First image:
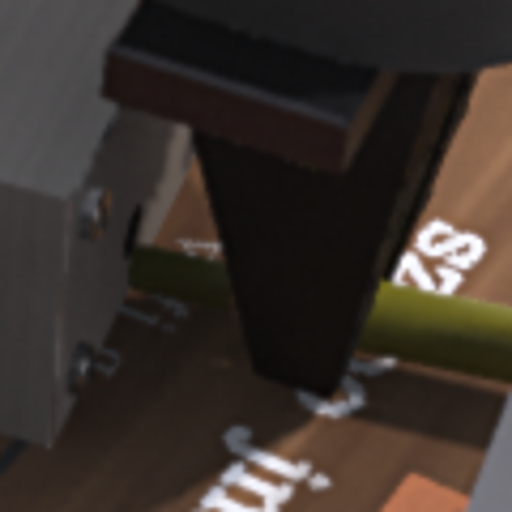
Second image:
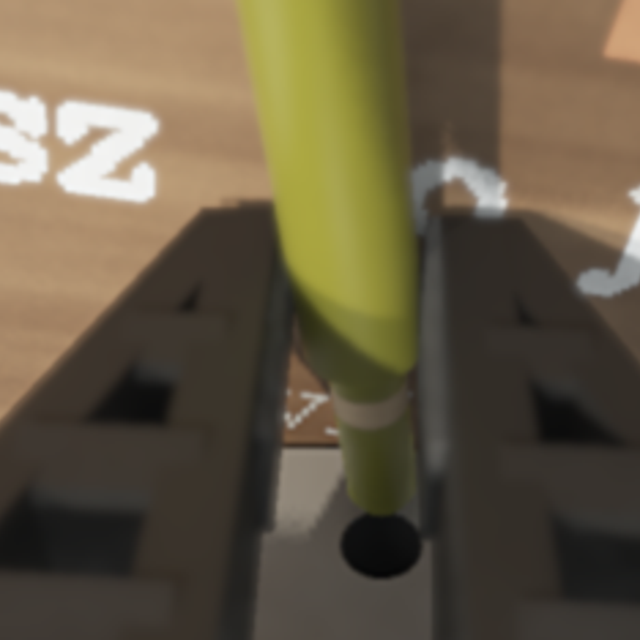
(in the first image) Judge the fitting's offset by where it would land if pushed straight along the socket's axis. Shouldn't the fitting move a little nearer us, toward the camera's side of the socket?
Yes
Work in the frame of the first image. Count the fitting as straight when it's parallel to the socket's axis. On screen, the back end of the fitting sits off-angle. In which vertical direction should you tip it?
Down
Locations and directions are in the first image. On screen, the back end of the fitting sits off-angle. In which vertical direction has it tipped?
Up
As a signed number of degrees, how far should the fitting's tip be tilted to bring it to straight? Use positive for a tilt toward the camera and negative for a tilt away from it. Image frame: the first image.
-1.9°
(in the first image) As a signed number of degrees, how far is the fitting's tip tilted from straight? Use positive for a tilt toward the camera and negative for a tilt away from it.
+1.9°
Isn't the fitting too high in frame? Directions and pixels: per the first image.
No
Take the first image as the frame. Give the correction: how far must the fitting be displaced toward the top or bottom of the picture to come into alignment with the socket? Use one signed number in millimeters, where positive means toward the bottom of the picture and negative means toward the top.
-3.1 mm
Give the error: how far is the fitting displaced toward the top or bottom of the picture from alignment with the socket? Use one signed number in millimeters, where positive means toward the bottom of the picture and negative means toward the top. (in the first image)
+3.1 mm
